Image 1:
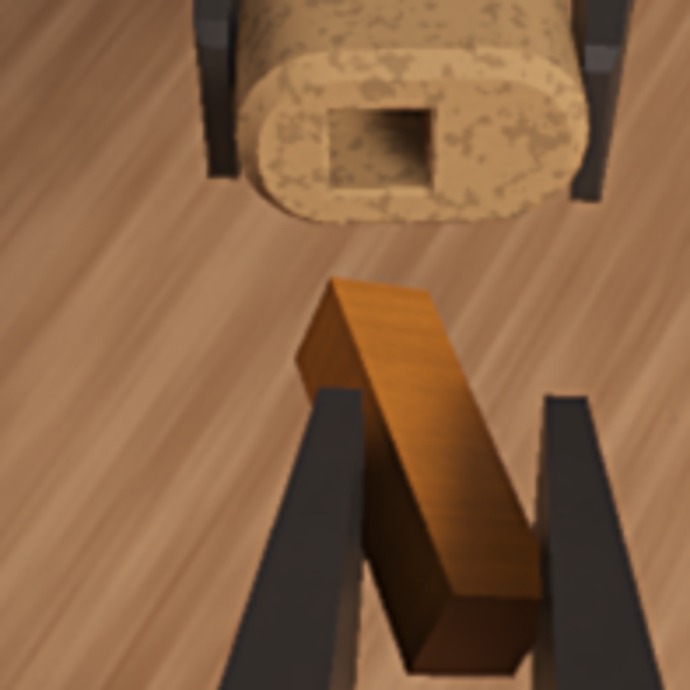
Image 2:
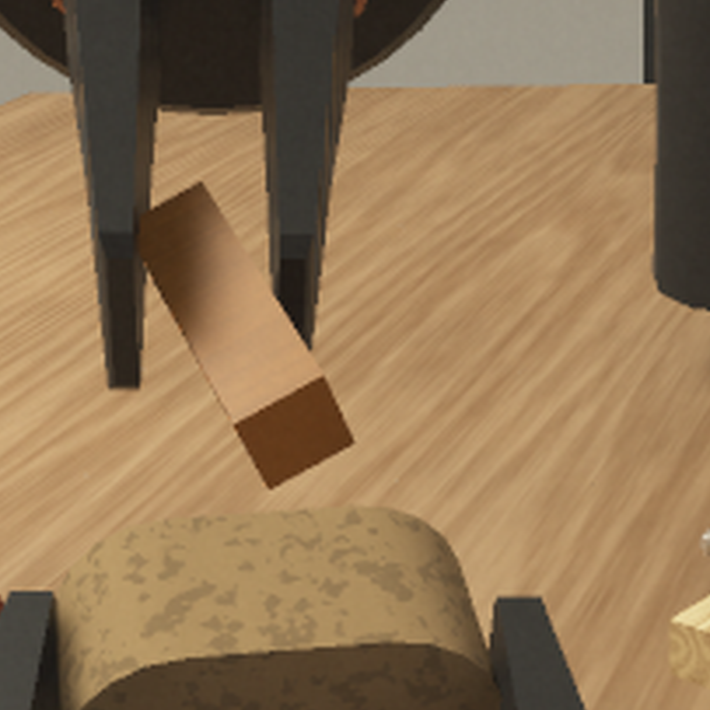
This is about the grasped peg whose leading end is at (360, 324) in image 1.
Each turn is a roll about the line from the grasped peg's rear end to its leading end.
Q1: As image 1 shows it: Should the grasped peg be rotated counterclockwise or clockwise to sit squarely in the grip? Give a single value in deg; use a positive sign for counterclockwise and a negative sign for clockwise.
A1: +22
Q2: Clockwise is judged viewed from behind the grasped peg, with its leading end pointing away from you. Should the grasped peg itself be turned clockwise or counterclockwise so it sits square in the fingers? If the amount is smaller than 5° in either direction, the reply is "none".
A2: counterclockwise
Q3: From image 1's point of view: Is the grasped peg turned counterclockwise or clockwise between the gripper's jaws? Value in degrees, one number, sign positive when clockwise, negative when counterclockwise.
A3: +22
